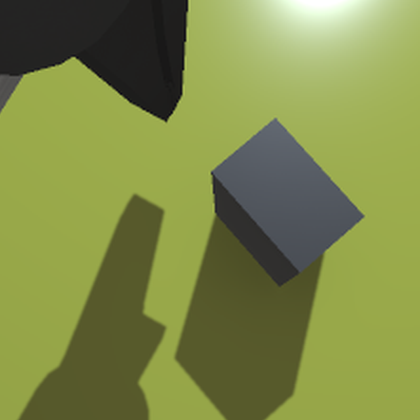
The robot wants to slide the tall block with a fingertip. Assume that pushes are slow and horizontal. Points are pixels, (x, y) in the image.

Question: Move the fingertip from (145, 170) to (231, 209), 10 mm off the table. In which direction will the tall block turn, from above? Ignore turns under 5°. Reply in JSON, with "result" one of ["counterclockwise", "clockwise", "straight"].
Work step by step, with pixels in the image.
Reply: In the image, it goes mostly right.
The center of mass is at (277, 214). Projected to the push's height, it's at (272, 226).
The push's line passes through the center of mass.
Pushing right, through the center of mass, slides it with almost no turn.
Answer: {"result": "straight"}
